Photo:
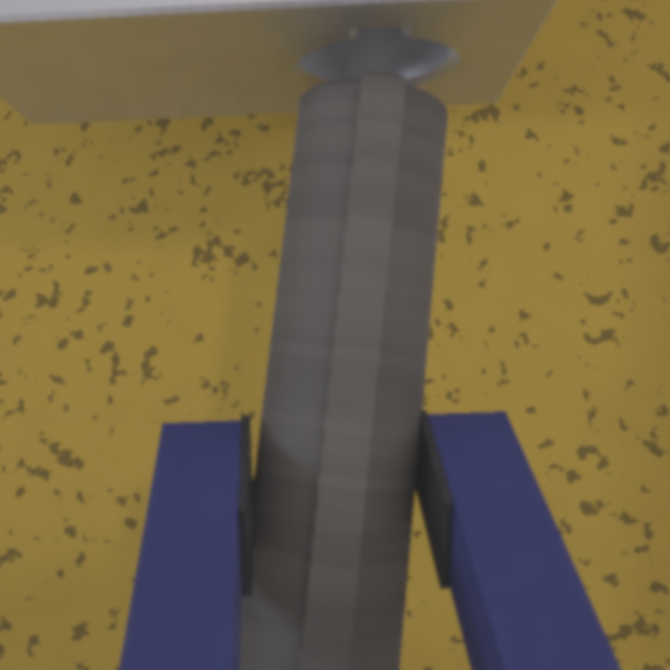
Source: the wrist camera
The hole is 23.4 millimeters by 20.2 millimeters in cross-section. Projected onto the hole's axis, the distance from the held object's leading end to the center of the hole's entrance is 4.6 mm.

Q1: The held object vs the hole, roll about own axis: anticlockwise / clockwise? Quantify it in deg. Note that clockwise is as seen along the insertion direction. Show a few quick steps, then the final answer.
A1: Across its leading end, its midline runs from [307, 93] to [440, 109]
Matched to the hole, that would run from [307, 95] to [441, 108]
So it's rolled about 4° clockwise
=> 4° clockwise

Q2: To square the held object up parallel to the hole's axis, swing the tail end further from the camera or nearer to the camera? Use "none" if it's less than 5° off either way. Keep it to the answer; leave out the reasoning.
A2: none

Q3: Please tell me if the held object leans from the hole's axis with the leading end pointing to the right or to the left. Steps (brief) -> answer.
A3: Leading end at [373, 101]
50 mm back along its center line: [333, 485]
If it were straight, that would be at [394, 488]
The difference has a component of 60.1 px to the left
At about 8.06 px/mm, that's 60.1 / 8.06 = 7.5 mm
Its tail end leans asin(7.5 / 50) = 9° that way, so its leading end points to the right
=> right
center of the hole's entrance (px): [375, 66]
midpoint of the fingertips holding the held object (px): [334, 451]
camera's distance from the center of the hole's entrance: 12.5 cm
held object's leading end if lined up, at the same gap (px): [377, 99]
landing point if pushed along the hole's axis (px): [372, 68]
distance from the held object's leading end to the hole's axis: 1.0 mm
